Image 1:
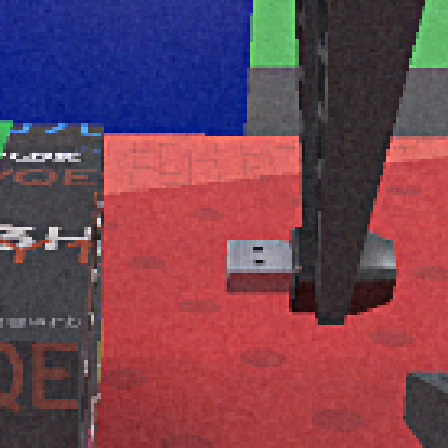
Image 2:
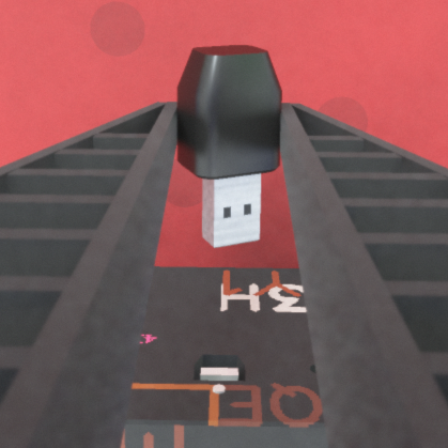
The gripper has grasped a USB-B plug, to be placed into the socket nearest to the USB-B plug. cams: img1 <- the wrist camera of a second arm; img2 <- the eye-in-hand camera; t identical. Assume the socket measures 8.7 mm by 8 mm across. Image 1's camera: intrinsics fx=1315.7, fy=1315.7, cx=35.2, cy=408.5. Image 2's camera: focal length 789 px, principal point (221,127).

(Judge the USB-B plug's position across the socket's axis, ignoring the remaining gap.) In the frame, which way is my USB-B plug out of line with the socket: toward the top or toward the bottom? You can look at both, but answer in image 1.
top
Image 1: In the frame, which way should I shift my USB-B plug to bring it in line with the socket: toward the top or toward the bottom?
bottom
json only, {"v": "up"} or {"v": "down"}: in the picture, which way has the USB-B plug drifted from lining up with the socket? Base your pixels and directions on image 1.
{"v": "up"}
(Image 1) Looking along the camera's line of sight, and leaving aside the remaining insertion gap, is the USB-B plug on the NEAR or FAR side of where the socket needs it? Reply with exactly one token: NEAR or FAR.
NEAR
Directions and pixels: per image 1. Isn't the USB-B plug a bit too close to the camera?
Yes
